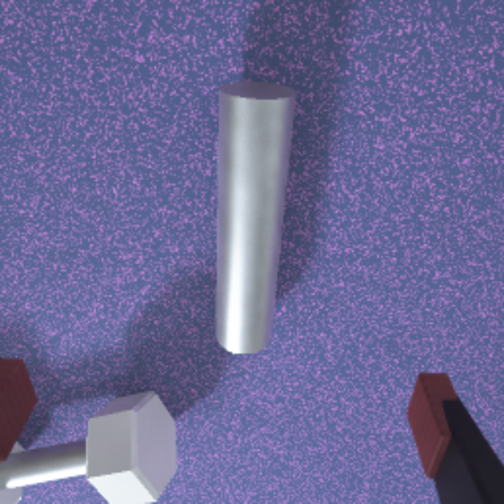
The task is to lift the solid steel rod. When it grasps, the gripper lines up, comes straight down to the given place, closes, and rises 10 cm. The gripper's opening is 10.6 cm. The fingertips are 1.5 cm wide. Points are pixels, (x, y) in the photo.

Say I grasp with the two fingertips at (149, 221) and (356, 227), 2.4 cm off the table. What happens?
It slips out of the fingers as they lift.
